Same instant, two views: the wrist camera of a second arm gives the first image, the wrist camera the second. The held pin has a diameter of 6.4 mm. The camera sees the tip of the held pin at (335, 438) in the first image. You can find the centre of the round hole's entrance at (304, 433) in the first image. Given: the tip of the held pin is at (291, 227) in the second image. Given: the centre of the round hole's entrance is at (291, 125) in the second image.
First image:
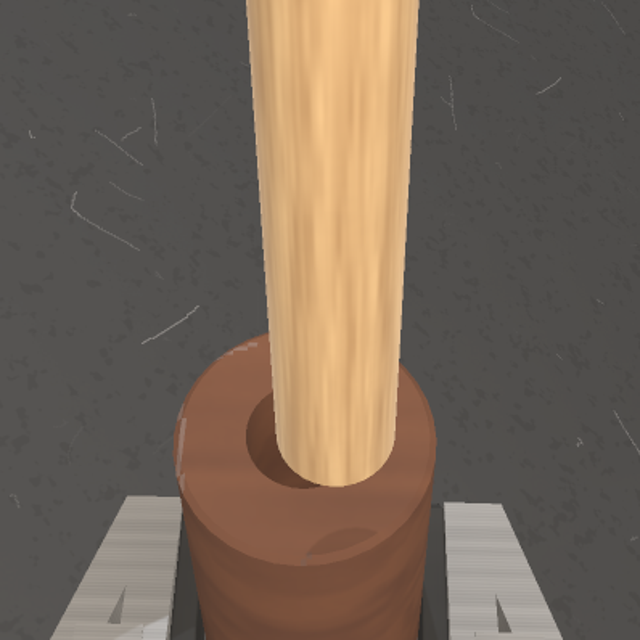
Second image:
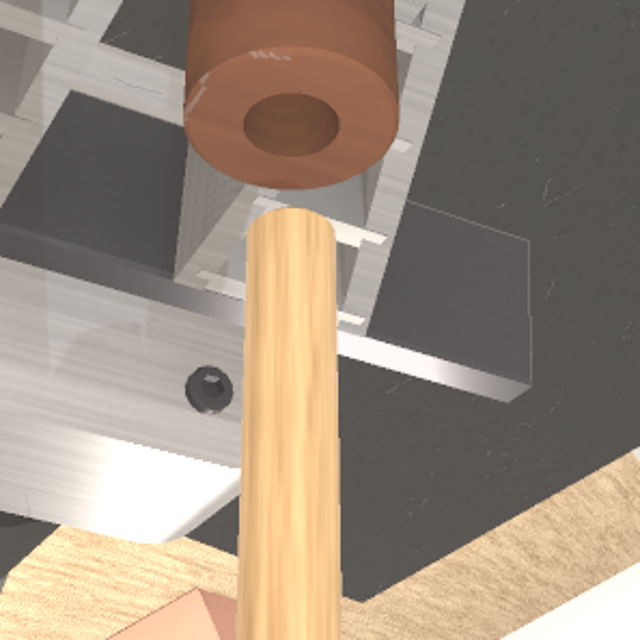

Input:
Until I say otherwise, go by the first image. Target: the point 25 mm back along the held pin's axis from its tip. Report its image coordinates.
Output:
(333, 115)
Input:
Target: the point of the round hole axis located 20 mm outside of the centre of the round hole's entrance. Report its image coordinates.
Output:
(296, 219)
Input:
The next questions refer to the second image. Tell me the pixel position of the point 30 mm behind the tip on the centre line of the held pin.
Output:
(289, 614)
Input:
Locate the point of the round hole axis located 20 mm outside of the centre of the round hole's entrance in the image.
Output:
(290, 354)
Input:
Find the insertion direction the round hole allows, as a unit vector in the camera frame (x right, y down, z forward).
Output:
[0.00, -0.77, 0.64]
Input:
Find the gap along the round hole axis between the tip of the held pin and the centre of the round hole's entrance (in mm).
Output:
6.2 mm
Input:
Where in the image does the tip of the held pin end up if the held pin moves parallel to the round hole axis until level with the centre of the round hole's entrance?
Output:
(291, 163)
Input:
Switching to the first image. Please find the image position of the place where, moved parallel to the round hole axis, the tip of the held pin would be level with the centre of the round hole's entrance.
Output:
(336, 493)
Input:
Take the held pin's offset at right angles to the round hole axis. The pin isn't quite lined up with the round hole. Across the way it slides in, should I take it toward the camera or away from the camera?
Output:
away
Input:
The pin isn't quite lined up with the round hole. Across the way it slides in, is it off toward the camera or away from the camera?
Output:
toward
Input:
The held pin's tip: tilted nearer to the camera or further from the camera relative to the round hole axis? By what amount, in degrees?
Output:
0°
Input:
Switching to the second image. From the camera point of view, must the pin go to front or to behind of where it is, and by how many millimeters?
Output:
To front, 4.3 mm
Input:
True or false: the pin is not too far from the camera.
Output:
False
